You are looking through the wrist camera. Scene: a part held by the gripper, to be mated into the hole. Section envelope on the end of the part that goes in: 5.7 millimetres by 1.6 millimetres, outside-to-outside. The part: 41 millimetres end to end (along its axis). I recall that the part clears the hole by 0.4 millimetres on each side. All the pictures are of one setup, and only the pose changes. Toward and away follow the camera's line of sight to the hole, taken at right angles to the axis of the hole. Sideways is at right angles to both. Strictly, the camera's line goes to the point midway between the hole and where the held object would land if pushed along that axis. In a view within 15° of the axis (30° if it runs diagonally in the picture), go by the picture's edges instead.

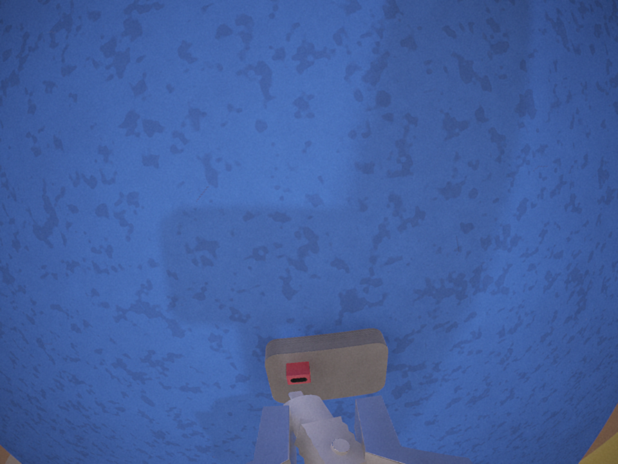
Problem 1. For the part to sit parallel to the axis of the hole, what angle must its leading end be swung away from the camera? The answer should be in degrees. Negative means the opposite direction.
-2
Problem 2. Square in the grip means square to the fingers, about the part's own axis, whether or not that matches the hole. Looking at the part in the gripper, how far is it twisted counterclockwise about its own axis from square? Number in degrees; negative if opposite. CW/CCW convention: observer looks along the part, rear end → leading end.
-20
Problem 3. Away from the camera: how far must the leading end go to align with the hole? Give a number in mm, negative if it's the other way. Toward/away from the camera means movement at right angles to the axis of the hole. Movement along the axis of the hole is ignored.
-1
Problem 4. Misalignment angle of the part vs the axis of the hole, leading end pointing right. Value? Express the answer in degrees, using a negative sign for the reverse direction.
-21
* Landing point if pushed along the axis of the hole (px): [294, 381]

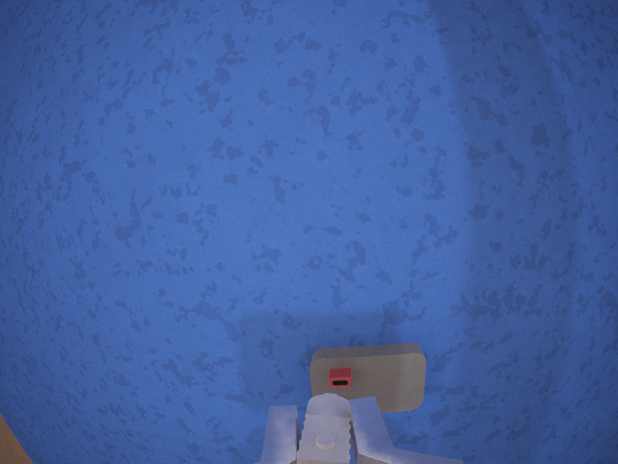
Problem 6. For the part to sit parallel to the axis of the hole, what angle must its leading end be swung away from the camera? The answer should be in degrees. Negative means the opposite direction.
0
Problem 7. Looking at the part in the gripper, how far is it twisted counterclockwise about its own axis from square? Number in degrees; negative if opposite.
-8
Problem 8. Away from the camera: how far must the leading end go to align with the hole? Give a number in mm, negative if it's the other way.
1
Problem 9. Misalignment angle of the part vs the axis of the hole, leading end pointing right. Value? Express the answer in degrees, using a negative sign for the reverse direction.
0
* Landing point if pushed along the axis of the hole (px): [331, 380]

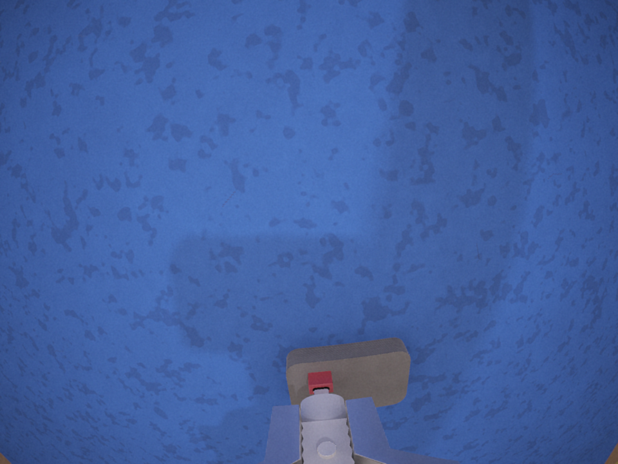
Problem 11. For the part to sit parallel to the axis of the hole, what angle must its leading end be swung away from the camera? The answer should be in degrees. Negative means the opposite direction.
0
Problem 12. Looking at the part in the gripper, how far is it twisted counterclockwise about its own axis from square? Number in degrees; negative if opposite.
0
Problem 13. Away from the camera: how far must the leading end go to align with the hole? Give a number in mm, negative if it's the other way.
0
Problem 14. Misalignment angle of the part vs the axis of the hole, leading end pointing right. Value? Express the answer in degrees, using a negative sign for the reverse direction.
0
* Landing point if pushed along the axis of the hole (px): [321, 389]

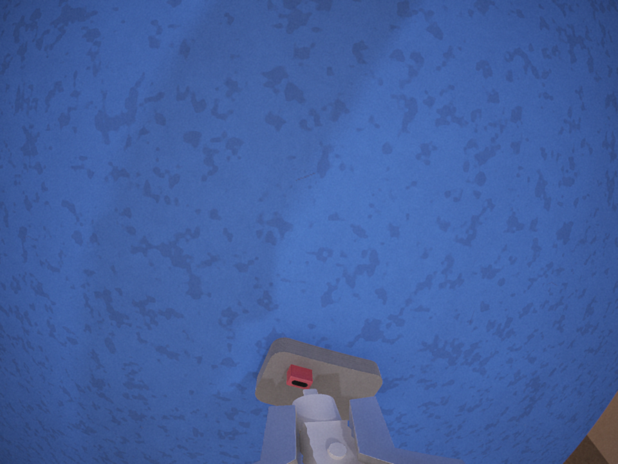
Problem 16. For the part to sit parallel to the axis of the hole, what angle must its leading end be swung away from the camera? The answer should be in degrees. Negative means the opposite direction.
3
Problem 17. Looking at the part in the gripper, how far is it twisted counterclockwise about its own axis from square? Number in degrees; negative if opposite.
-17
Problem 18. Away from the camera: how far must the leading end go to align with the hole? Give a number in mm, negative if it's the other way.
1
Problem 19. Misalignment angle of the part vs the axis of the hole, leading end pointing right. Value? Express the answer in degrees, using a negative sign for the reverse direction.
-10
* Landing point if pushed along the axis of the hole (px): [309, 382]

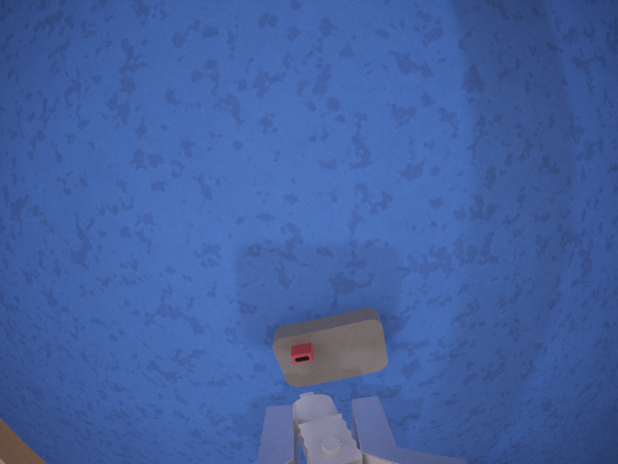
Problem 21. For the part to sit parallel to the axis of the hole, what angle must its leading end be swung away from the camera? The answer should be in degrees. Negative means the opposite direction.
-6
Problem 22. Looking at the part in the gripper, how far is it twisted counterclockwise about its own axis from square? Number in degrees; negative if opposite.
0
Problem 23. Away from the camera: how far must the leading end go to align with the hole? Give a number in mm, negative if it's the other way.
1
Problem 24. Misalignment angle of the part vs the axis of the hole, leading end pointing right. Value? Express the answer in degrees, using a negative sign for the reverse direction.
-15
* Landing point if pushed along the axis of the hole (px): [306, 358]

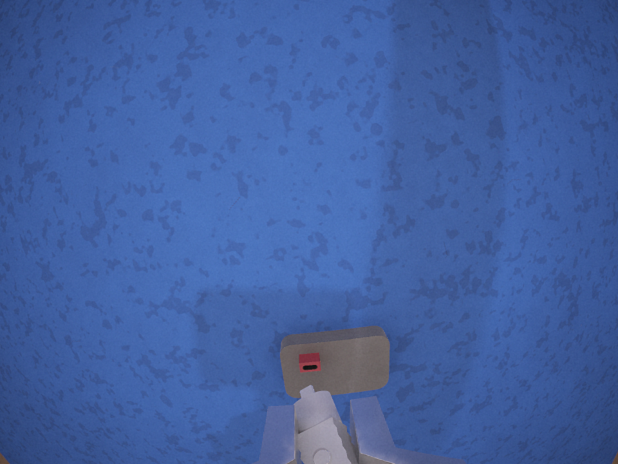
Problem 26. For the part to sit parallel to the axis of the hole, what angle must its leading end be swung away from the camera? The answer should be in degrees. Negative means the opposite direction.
14
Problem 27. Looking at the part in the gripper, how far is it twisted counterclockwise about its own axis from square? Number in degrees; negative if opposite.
26
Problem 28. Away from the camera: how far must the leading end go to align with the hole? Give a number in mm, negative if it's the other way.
5
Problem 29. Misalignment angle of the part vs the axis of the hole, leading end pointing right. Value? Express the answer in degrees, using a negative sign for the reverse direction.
-13
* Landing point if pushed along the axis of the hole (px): [305, 358]

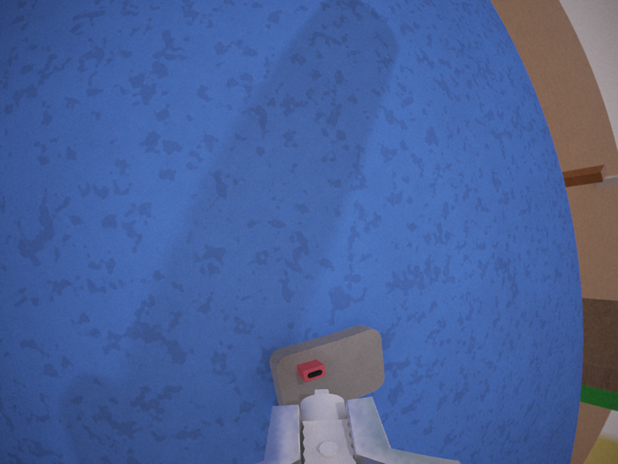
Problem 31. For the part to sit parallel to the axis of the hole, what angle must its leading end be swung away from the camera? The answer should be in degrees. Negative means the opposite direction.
2
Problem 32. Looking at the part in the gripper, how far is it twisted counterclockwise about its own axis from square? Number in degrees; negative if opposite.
-4
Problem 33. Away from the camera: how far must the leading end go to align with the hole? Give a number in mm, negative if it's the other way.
-3
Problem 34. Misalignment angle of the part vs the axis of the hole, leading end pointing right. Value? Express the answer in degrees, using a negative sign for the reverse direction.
28
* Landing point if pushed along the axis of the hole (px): [314, 384]
